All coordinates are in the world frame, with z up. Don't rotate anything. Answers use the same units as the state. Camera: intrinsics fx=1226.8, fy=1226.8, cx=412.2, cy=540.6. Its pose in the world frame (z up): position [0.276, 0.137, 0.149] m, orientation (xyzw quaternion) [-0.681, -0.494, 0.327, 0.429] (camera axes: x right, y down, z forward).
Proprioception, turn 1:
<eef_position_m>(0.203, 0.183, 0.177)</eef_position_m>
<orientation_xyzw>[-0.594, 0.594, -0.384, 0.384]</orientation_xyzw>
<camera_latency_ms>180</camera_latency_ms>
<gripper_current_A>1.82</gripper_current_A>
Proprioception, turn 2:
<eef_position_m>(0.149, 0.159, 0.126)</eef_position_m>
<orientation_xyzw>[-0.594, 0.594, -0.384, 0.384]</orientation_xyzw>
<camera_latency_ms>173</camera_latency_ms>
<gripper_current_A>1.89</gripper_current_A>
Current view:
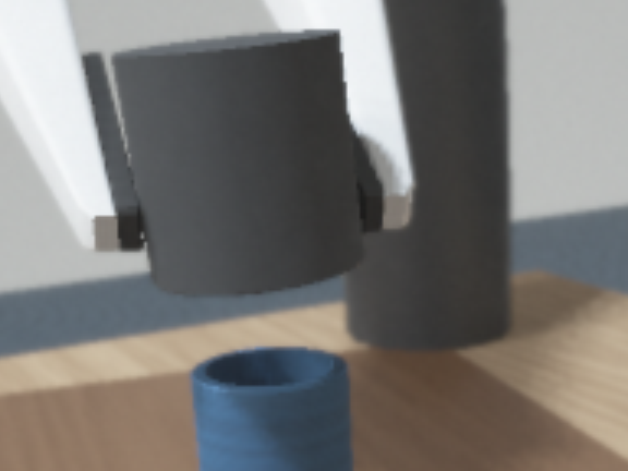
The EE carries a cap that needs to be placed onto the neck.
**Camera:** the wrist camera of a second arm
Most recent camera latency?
173 ms
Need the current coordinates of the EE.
(0.149, 0.159, 0.126)
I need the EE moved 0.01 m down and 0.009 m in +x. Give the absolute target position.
(0.158, 0.159, 0.116)
